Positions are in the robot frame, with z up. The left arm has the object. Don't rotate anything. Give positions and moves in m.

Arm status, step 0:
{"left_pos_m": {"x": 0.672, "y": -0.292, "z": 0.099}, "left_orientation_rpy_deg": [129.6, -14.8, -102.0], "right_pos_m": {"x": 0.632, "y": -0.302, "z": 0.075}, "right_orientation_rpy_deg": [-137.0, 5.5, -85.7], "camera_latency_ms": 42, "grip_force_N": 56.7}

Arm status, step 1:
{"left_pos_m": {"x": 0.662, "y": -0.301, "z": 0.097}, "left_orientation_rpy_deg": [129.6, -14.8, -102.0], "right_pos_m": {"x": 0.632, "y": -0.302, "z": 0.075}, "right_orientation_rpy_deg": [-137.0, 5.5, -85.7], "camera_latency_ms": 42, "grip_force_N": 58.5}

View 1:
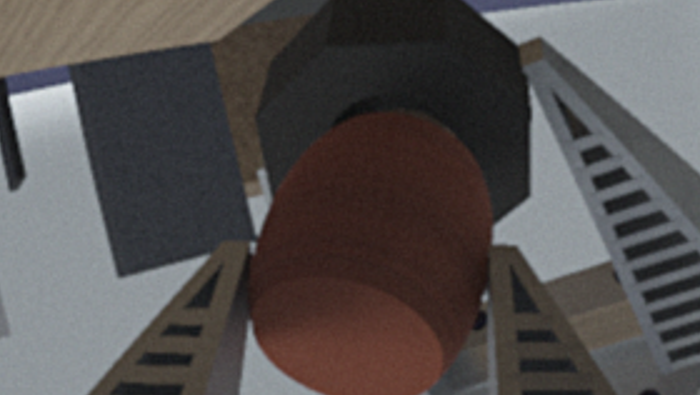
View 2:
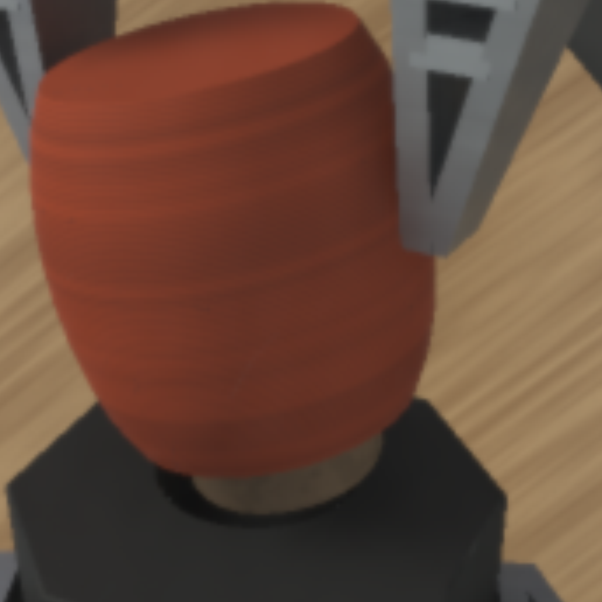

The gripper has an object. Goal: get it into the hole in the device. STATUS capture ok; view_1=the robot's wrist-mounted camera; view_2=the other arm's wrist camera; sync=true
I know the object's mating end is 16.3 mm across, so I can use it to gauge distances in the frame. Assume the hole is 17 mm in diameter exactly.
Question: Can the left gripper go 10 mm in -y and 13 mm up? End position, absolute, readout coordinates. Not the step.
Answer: {"x": 0.662, "y": -0.311, "z": 0.110}
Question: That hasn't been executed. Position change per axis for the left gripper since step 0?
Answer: {"x": -0.010, "y": -0.009, "z": -0.002}
